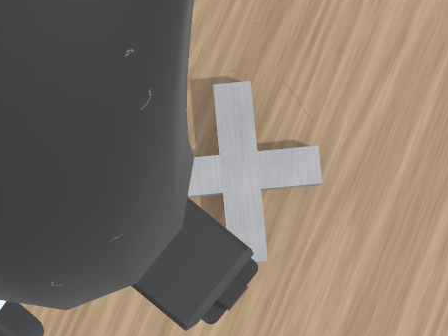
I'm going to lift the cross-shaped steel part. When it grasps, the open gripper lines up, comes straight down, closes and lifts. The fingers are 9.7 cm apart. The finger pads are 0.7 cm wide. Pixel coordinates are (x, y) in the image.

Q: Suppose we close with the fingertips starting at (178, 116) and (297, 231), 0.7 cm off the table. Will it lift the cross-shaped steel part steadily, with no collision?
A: Yes
